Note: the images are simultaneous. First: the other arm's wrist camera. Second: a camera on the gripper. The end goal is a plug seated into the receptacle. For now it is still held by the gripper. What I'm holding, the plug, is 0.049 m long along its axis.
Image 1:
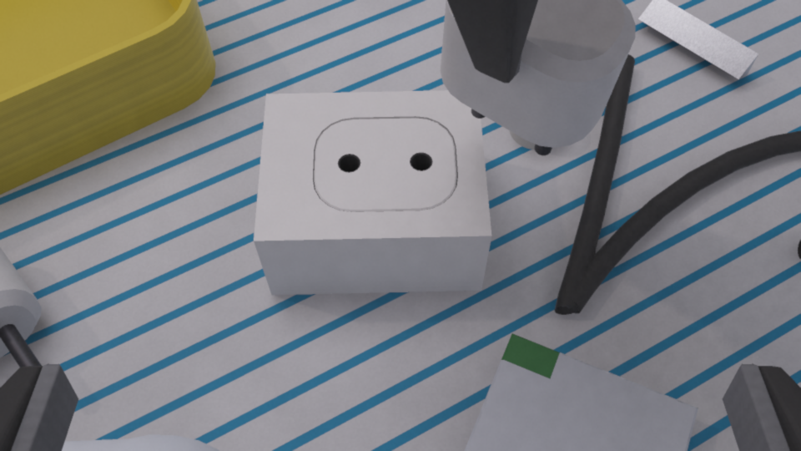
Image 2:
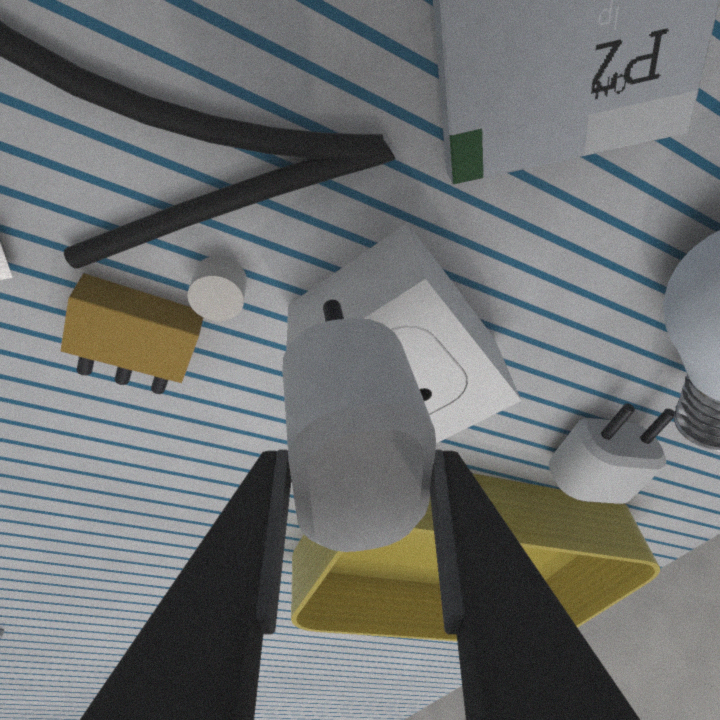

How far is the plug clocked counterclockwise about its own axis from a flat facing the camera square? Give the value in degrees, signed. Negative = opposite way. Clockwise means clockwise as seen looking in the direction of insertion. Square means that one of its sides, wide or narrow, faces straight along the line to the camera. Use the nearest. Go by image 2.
-7

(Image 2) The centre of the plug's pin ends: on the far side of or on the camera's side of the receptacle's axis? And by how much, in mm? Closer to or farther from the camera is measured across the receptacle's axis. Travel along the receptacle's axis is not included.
camera's side, 27 mm

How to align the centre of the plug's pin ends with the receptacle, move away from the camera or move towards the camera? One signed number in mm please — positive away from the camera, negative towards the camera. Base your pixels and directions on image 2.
27

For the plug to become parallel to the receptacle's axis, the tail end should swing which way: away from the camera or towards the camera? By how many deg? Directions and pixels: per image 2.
away, 3°

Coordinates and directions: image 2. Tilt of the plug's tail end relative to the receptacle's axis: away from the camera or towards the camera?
towards

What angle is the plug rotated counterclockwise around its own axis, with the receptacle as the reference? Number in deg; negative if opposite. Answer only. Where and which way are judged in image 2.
-36

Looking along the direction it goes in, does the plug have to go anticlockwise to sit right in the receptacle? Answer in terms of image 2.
Yes

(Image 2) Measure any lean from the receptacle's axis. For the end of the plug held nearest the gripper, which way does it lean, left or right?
right

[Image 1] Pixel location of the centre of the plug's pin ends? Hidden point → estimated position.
(510, 130)

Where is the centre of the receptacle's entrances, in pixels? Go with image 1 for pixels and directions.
(385, 162)

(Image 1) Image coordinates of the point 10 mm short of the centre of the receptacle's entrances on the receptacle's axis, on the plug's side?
(384, 139)

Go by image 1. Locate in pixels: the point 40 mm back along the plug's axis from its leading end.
(535, 29)

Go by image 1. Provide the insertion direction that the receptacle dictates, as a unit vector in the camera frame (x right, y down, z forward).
[0.01, 0.51, 0.86]

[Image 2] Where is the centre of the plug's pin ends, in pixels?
(333, 338)

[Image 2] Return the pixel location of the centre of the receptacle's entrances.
(405, 378)

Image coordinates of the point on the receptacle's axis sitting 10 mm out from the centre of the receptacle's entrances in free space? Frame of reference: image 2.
(411, 402)

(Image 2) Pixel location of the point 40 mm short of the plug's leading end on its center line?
(359, 459)

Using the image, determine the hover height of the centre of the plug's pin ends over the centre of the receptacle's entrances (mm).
9 mm

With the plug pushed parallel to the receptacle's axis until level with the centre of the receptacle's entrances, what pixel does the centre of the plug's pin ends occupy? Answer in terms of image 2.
(331, 316)

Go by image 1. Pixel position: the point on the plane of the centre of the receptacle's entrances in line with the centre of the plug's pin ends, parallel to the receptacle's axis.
(506, 152)

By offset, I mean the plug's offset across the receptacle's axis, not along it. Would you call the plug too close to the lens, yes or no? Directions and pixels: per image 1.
No

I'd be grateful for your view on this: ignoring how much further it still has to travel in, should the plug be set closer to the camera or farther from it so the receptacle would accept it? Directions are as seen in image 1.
closer

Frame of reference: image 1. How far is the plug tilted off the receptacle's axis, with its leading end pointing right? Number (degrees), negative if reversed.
-1
